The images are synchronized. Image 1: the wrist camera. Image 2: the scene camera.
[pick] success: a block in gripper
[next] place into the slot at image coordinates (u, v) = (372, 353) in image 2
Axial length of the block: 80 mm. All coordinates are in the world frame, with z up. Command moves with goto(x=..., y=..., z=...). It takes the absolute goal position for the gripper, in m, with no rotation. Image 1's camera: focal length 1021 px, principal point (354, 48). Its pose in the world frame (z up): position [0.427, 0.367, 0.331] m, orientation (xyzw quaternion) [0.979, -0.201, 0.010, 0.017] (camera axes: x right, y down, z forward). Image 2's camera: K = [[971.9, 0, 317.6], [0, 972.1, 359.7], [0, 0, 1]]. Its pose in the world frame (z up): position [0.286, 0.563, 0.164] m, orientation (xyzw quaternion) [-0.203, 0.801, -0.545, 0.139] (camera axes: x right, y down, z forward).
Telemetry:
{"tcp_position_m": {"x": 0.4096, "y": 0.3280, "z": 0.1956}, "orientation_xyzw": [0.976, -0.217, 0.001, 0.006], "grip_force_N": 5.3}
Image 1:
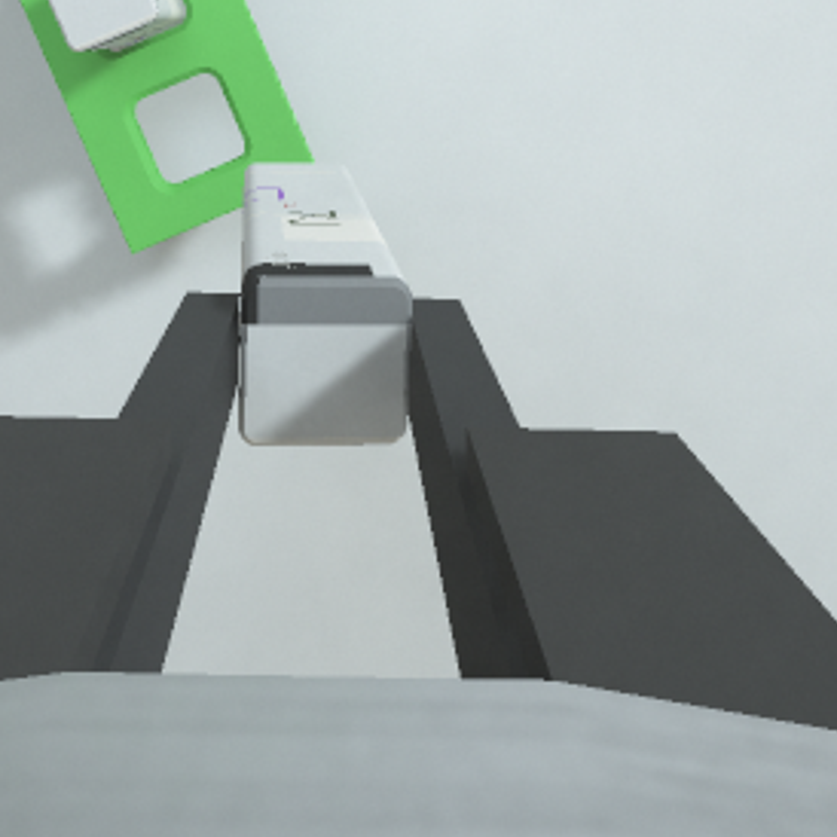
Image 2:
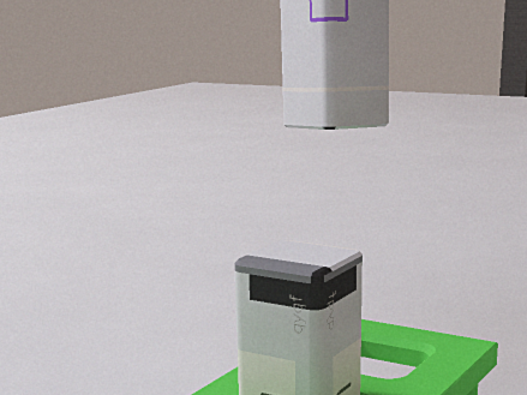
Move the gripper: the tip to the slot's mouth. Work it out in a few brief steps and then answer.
Now at {"x": 0.4096, "y": 0.3280, "z": 0.1956}
Move by {"x": -0.0219, "y": 0.0216, "z": -0.0522}
x: 0.4096 - 0.0219 = 0.3877
y: 0.3280 + 0.0216 = 0.3496
z: 0.1956 - 0.0522 = 0.1434
=> goto(x=0.3877, y=0.3496, z=0.1434)

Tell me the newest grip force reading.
5.3 N
